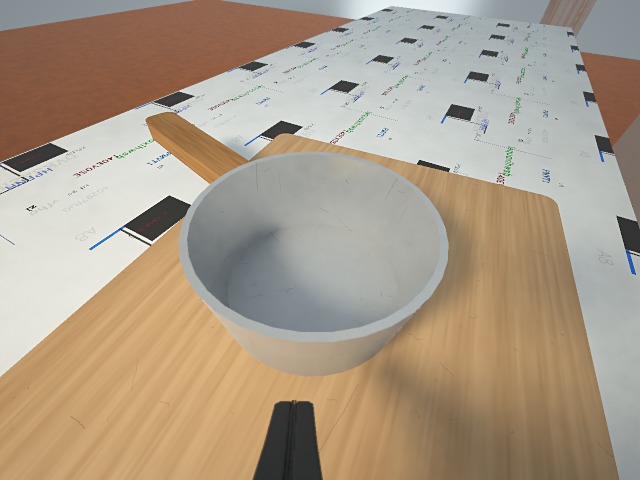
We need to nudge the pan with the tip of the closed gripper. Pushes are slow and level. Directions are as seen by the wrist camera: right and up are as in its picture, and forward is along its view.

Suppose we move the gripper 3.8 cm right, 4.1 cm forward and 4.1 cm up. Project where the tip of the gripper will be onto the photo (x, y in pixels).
[387, 261]

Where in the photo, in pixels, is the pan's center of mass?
[304, 254]

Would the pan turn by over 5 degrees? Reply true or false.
true
